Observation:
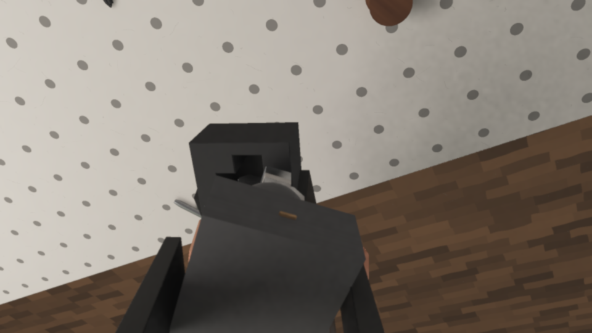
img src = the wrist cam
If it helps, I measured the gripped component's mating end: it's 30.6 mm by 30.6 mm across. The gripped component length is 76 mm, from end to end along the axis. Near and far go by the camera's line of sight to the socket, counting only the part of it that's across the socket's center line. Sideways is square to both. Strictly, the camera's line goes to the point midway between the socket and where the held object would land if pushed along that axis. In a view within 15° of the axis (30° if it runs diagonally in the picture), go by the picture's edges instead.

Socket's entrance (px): (251, 186)
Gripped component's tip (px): (269, 188)
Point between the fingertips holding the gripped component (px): (262, 262)
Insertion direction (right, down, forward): [0.14, -0.42, 0.90]
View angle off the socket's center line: 31°
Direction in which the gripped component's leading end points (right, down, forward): [-0.02, -0.46, 0.89]
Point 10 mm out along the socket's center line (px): (245, 196)
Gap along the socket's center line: 6.2 mm
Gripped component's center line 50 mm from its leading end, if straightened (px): (240, 250)
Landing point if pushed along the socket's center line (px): (271, 182)

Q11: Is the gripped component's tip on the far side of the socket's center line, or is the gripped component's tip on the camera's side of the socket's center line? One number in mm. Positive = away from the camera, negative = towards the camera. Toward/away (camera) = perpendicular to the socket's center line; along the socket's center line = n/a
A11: -7.5

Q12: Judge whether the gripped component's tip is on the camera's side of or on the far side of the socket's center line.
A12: Camera's side

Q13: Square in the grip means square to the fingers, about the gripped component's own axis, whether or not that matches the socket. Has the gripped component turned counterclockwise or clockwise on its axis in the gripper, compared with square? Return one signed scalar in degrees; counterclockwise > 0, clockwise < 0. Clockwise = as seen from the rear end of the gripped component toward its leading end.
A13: -17

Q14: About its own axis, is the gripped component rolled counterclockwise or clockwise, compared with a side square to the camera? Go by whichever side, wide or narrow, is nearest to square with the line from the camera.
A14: Clockwise

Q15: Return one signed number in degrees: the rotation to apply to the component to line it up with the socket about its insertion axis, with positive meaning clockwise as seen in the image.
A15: -23

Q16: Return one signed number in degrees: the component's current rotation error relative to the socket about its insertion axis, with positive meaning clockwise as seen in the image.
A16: 23

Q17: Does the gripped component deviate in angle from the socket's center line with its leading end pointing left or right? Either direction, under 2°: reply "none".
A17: Left
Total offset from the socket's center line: 11.1 mm
